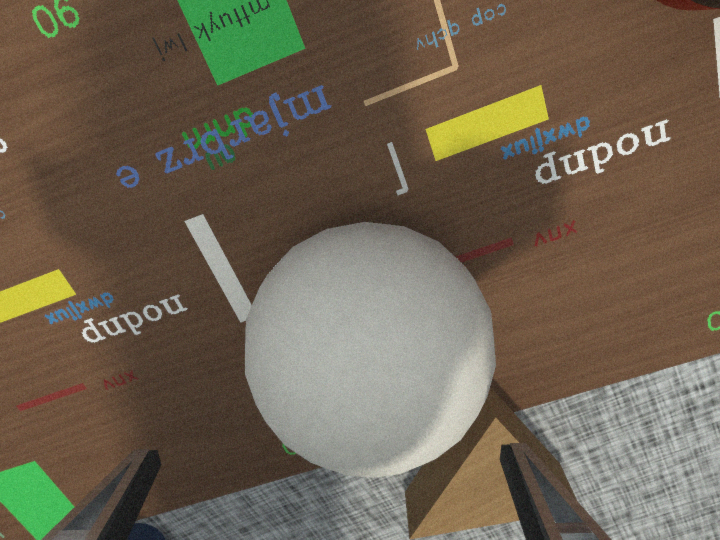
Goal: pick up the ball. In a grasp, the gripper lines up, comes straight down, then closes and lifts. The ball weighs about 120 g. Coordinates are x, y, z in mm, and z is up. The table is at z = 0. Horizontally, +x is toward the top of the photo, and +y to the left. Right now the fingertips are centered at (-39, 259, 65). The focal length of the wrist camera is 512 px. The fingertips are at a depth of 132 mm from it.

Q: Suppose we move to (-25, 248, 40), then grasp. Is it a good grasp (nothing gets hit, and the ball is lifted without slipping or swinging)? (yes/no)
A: yes

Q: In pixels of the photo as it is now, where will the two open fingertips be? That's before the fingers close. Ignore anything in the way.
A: (219, 357) and (522, 352)

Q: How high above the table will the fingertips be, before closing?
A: 40 mm
